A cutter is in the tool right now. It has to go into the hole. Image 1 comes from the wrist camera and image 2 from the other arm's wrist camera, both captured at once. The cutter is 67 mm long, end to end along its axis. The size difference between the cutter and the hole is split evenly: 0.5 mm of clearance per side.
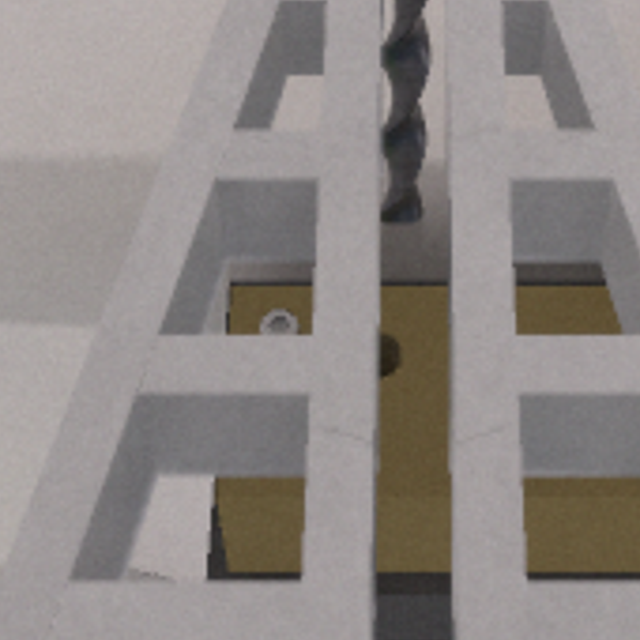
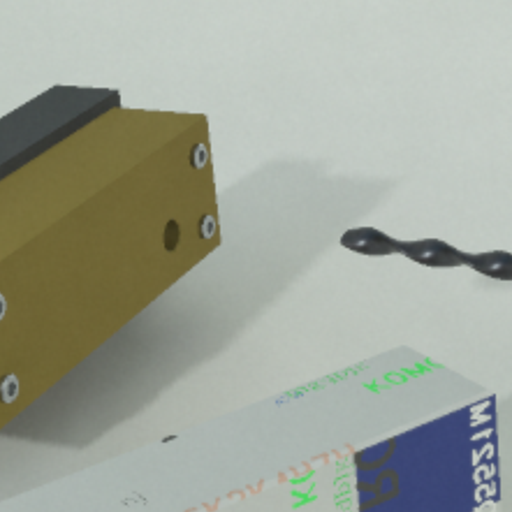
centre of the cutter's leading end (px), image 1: x=398, y=216
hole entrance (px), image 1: x=376, y=354
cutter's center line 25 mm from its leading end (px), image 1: x=405, y=33
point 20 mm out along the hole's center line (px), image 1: x=373, y=253
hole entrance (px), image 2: x=172, y=235
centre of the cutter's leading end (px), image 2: x=346, y=237
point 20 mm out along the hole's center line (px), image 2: x=279, y=247
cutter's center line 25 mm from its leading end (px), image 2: x=494, y=263
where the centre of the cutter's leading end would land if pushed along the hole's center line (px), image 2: x=161, y=217
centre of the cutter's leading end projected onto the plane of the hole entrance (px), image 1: x=400, y=391
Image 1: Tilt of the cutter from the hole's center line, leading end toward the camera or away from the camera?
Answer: toward
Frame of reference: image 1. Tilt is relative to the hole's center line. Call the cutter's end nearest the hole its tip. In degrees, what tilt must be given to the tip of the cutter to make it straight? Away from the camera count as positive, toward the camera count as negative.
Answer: +4°
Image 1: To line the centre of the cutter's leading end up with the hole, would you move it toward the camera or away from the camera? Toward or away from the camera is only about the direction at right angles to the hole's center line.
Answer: away
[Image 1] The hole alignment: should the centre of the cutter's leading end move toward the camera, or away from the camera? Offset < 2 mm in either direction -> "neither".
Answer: away
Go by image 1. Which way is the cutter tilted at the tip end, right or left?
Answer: Left
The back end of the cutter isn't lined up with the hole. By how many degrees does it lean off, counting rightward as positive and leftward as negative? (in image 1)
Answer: +2°
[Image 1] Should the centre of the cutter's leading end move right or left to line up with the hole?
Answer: left
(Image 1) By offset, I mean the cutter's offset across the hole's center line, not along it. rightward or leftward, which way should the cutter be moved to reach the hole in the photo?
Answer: leftward
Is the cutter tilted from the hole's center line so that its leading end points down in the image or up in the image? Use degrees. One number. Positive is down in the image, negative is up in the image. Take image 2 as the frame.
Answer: -4
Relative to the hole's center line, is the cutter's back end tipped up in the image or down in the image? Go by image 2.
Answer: down
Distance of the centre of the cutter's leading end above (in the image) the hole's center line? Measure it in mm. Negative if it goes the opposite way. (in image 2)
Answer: 2.7
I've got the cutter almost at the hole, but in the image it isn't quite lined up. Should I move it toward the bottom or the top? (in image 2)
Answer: bottom
